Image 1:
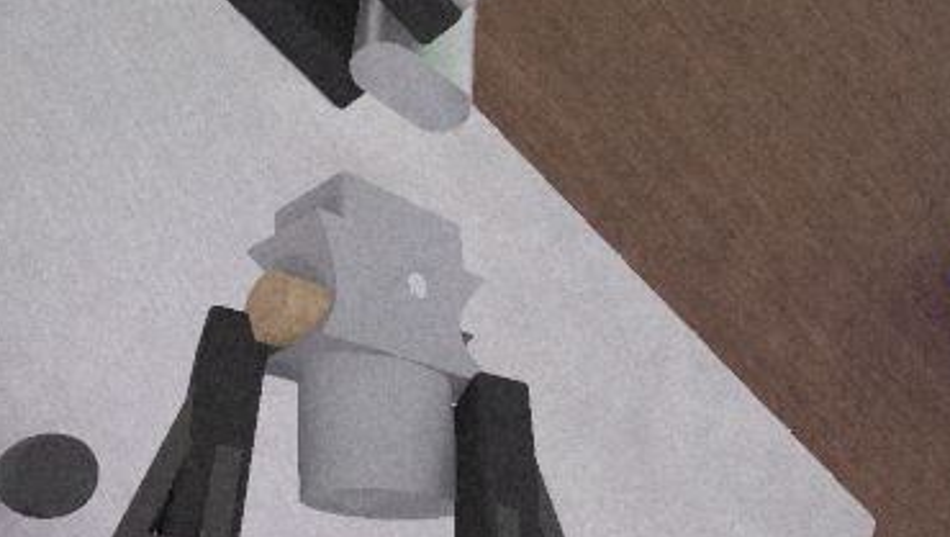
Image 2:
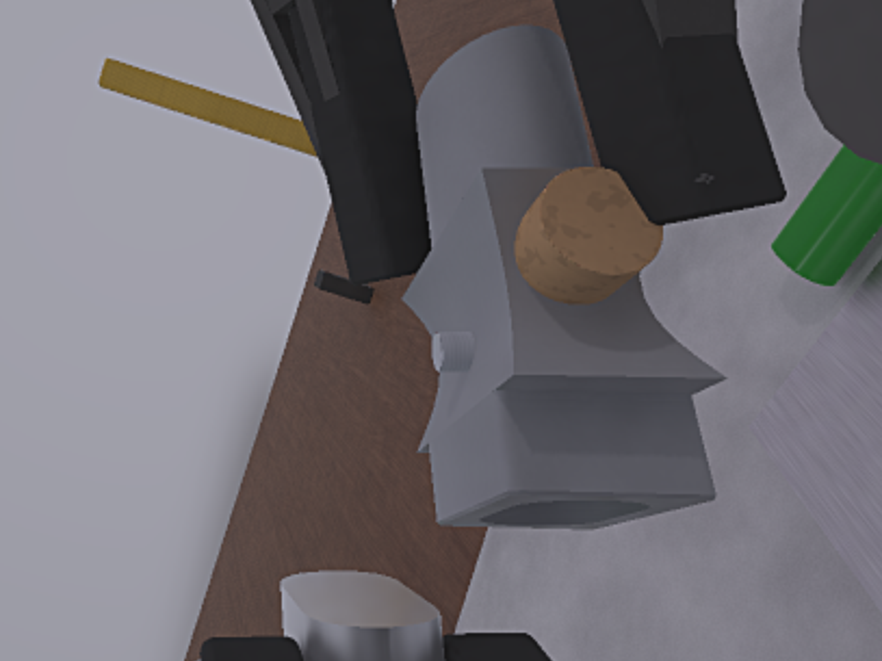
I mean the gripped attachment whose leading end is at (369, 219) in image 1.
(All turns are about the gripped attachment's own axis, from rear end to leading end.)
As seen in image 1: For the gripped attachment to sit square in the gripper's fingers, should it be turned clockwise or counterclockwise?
Counterclockwise
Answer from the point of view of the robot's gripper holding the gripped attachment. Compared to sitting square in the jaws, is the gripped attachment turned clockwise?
Yes
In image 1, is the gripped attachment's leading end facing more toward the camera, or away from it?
Away
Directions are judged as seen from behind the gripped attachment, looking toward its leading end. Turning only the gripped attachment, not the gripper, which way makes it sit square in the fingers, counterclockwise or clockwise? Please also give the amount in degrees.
Counterclockwise, 27°
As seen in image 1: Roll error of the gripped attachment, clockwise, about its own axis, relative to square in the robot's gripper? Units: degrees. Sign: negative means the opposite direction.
27
